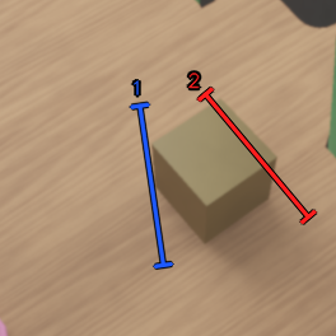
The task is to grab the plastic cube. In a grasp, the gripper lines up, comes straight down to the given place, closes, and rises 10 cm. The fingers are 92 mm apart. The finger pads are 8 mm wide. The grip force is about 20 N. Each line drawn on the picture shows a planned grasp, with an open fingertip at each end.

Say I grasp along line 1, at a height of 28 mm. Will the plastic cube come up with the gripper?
No.
